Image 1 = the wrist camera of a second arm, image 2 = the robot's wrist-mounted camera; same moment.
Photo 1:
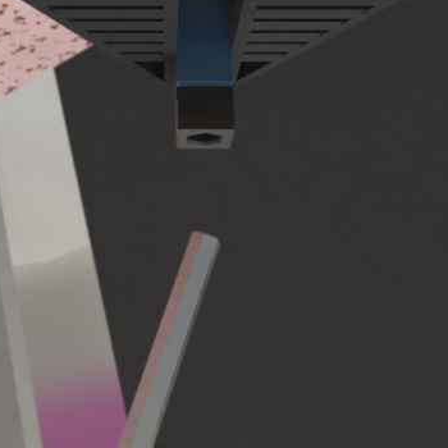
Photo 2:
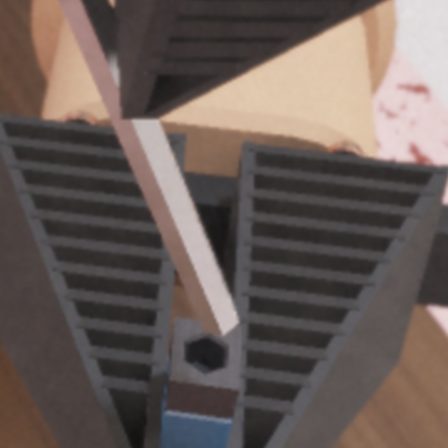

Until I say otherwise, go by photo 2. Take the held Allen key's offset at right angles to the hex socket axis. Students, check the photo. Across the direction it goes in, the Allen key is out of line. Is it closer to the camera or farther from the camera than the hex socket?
Closer
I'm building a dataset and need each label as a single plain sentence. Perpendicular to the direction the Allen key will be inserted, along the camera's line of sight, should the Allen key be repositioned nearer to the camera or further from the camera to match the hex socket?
It should be repositioned further from the camera.
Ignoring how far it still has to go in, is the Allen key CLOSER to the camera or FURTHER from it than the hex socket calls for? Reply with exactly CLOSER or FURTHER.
CLOSER
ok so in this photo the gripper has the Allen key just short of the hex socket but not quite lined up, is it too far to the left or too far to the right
too far to the right
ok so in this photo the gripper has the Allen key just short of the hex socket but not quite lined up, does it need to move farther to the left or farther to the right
farther to the left
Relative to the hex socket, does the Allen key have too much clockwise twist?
No.
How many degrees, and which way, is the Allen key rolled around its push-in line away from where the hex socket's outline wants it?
13.7° counterclockwise.
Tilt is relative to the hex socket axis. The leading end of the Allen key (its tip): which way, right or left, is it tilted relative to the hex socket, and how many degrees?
Right, 19.9°
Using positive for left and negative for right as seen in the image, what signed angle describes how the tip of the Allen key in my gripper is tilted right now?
-19.9°
